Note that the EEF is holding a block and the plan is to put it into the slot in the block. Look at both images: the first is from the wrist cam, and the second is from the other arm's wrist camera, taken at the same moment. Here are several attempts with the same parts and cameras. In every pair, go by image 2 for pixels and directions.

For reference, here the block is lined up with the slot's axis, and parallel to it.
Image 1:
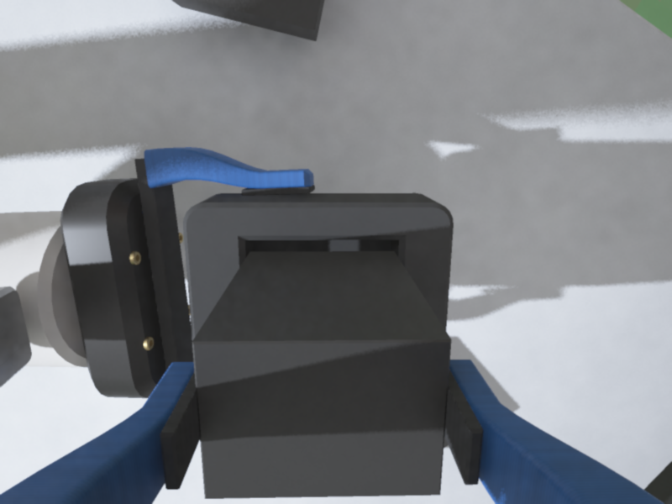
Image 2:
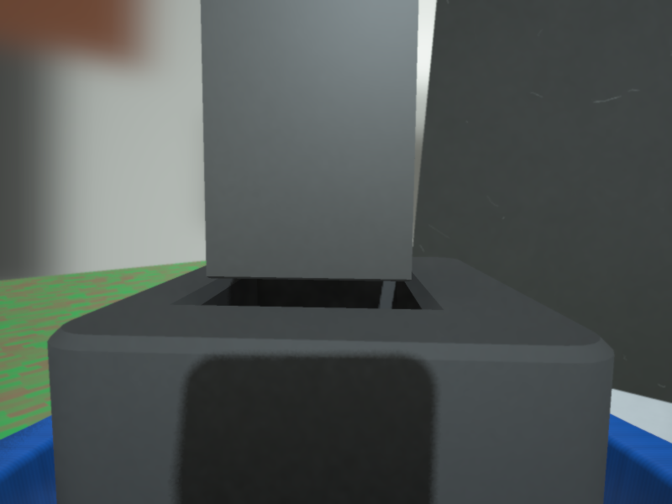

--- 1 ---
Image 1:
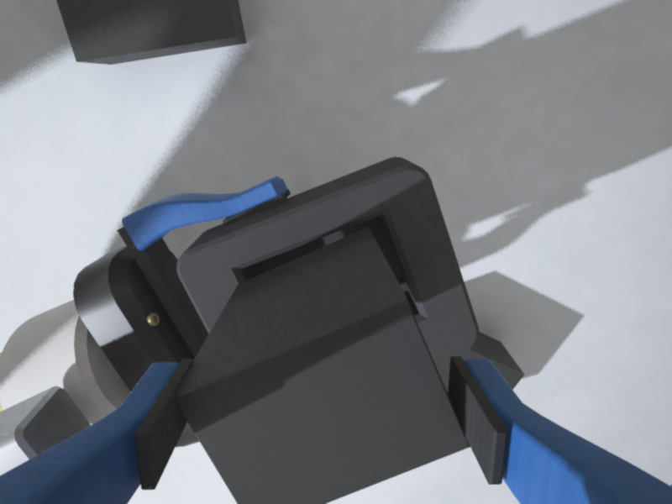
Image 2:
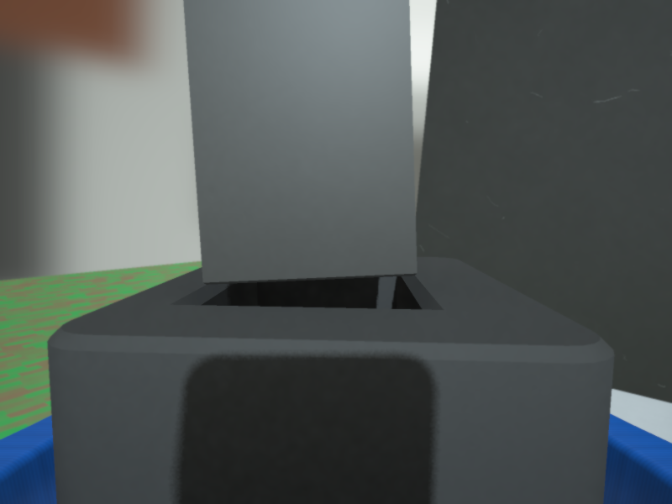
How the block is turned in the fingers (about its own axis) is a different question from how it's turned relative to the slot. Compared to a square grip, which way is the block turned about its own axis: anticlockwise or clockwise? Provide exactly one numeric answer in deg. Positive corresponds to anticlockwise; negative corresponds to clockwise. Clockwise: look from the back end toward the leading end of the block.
24

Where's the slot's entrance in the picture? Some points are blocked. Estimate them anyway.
(319, 277)

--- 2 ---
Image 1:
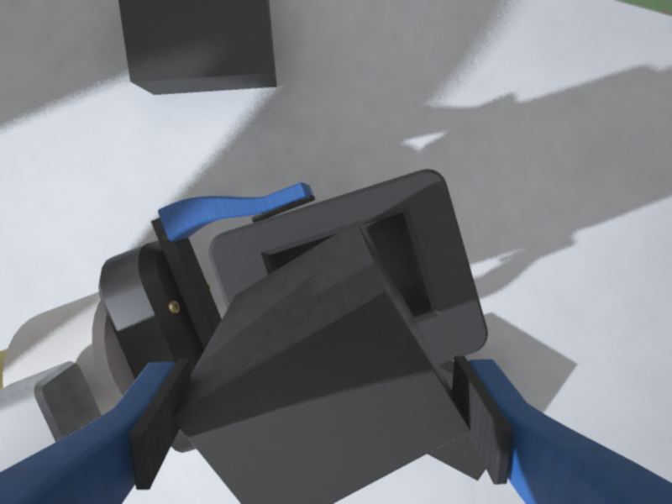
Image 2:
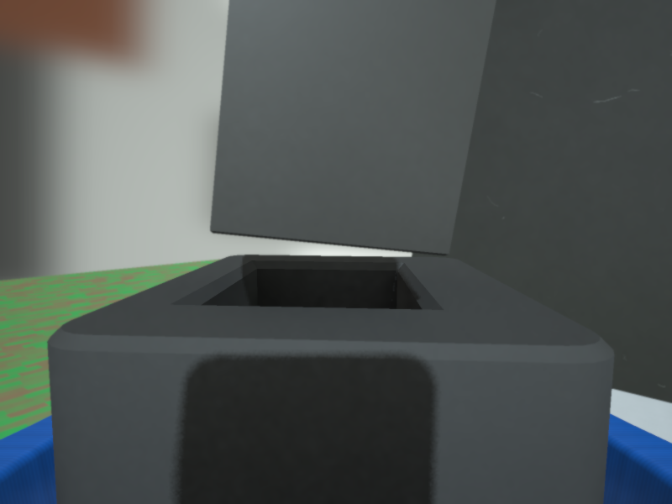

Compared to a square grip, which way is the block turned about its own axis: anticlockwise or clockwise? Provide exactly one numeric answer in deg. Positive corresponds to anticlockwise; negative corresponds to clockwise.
32

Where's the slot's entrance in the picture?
(319, 277)

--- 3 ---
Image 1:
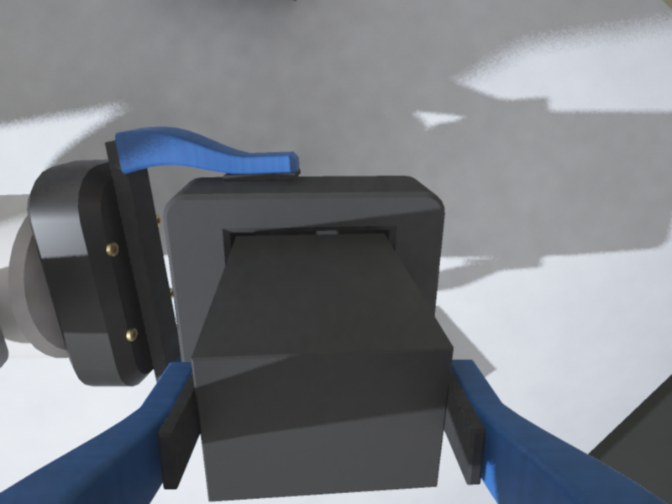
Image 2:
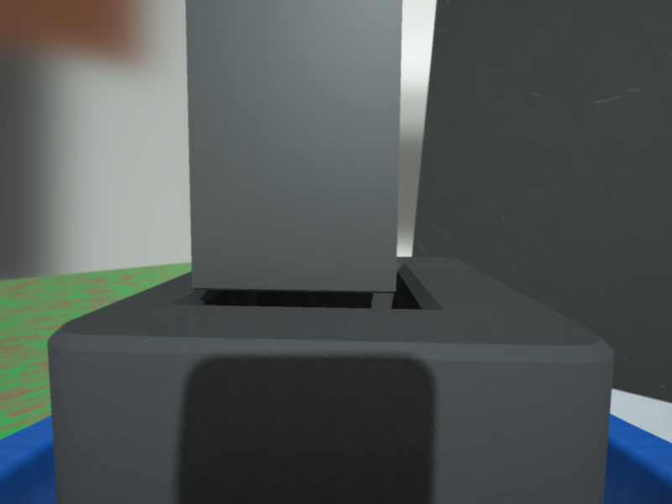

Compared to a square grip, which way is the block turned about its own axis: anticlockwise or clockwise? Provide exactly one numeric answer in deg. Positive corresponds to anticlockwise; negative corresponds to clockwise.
0

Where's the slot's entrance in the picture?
(319, 277)
